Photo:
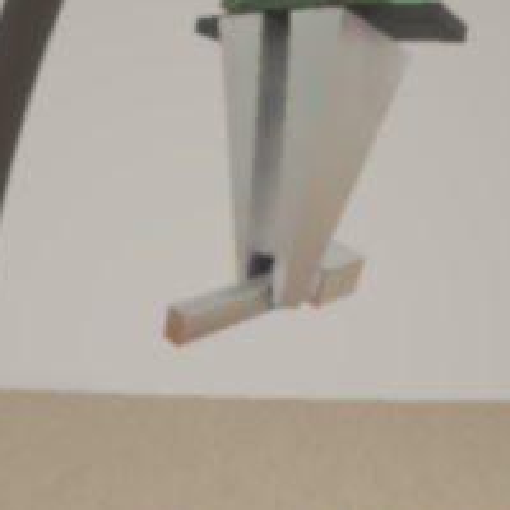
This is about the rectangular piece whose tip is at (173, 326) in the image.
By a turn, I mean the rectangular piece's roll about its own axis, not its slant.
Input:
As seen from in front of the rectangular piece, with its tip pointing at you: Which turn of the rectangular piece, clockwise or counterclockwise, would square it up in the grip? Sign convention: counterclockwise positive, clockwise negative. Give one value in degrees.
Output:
16.0
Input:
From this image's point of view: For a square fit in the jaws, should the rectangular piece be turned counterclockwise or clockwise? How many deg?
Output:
Counterclockwise, 16.0 degrees
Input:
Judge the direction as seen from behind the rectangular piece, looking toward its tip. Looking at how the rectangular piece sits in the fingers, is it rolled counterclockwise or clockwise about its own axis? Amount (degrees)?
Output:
Counterclockwise, 16.0 degrees
